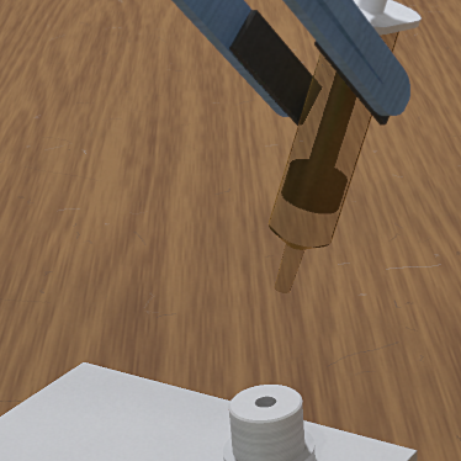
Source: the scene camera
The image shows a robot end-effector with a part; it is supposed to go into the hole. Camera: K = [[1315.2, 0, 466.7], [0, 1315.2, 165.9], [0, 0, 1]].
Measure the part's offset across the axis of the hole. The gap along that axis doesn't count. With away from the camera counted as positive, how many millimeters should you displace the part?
6.6 mm

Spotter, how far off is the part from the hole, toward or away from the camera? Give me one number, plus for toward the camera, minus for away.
+6.6 mm

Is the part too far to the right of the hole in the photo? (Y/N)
Y

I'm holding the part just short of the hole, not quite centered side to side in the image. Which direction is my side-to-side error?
Rightward.

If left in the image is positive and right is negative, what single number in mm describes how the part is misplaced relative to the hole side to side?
-4.9 mm

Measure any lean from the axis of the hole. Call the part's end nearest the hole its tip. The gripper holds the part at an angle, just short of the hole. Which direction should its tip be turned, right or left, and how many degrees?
Right, 19 degrees

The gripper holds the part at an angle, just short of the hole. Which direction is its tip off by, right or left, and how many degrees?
Left, 19 degrees

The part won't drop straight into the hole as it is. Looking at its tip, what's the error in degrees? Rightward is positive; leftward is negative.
-19°
